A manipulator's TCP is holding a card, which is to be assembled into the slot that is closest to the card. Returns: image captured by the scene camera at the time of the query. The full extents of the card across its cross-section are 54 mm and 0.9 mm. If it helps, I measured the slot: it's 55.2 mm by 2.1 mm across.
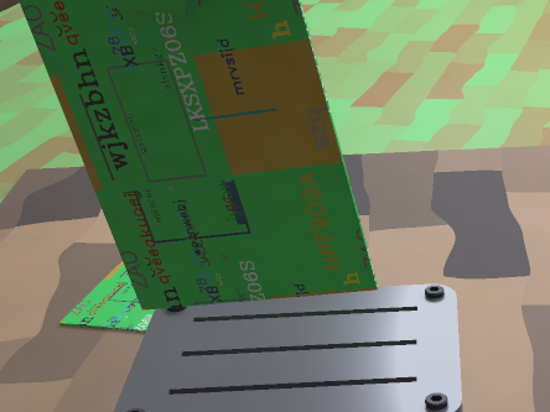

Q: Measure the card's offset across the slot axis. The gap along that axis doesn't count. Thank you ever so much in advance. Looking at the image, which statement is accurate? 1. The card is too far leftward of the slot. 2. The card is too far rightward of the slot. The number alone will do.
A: 1

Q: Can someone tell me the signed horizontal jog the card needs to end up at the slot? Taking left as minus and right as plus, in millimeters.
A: +4.7 mm

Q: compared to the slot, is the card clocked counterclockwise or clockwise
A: clockwise

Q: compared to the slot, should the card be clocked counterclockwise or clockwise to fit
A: counterclockwise

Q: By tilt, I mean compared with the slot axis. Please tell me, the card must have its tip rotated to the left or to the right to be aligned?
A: To the left.

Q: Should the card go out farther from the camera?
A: No

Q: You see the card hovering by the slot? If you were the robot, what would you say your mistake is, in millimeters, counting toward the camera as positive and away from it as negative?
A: -1.2 mm

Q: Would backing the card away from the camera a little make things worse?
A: Yes
